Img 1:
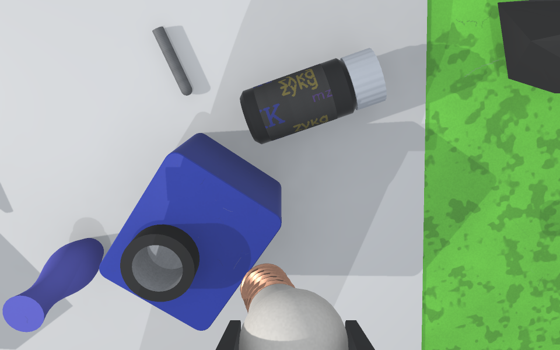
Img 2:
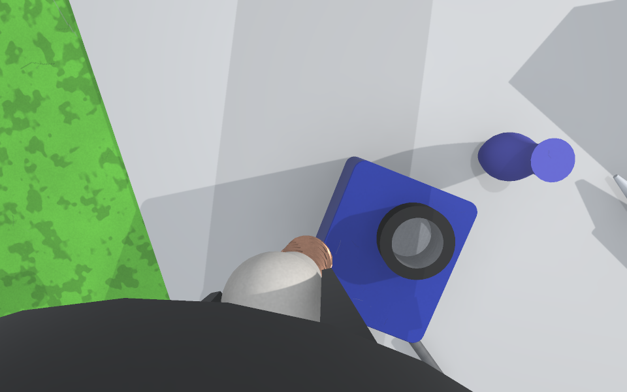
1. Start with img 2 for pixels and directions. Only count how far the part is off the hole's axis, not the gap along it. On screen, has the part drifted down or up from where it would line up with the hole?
Down

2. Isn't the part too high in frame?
No

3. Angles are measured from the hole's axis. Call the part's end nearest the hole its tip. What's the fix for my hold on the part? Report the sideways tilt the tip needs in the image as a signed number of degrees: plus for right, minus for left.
-14°

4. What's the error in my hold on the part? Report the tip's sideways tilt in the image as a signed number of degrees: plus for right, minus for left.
14°

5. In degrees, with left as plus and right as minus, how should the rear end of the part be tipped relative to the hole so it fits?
-14°

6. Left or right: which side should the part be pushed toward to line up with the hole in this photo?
right

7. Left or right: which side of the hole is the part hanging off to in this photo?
left

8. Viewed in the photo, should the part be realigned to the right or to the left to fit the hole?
Right

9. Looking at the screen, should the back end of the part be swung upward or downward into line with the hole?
upward
